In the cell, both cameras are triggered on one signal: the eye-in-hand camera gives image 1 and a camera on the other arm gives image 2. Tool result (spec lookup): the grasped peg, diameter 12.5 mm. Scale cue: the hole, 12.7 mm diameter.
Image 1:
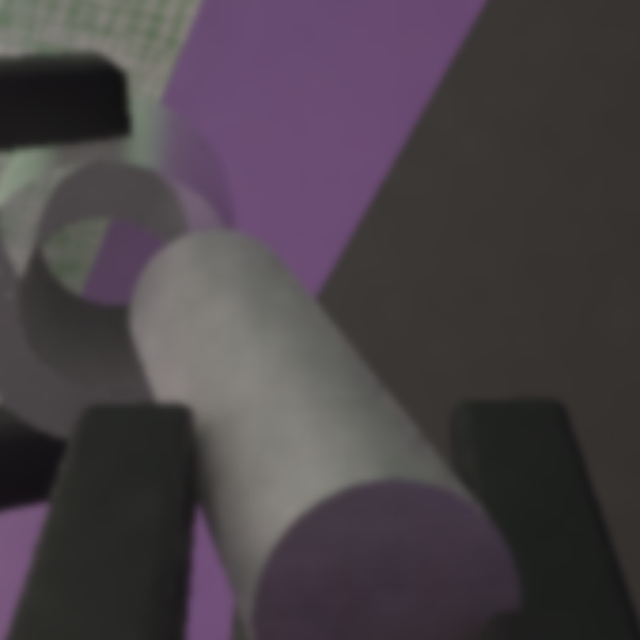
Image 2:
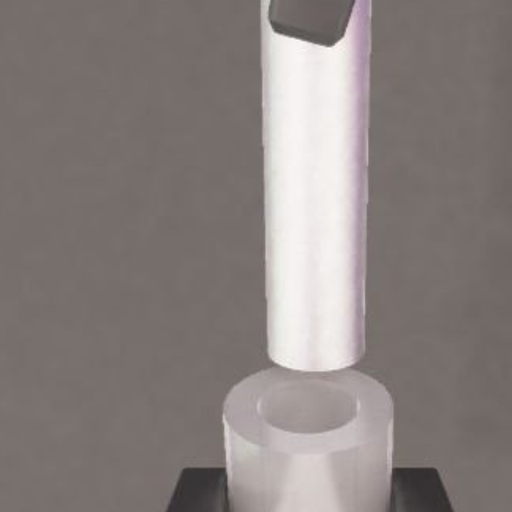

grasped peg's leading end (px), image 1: x=216, y=314
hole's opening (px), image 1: x=104, y=303
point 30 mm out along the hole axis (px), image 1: x=91, y=400
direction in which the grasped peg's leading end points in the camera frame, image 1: [-0.18, -0.14, 0.97]
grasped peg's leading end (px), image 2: x=315, y=351
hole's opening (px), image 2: x=308, y=405
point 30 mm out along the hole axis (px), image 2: x=305, y=173
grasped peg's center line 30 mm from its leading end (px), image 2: x=315, y=117
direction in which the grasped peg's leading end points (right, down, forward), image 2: [0.00, 0.91, 0.40]
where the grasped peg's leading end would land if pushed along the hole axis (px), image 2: x=315, y=372
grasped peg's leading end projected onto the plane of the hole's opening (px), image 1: x=215, y=305
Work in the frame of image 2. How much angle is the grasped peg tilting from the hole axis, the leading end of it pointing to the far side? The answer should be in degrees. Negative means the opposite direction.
-5
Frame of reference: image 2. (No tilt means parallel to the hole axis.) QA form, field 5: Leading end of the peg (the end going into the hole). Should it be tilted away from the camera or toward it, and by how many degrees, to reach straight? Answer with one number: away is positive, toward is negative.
5°
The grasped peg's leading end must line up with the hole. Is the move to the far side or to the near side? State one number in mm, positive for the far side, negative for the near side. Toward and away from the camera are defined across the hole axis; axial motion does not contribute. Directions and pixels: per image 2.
-8.1
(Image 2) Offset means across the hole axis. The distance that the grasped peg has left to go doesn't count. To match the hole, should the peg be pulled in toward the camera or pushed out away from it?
Pulled in
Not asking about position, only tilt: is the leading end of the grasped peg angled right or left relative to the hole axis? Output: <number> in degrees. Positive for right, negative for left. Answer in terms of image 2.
0
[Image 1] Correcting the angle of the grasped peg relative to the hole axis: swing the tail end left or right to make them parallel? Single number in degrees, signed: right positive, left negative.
-5
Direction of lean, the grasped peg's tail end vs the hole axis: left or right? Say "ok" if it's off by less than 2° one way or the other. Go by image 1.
right
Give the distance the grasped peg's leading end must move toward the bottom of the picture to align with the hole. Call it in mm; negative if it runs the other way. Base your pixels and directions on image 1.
-0.3
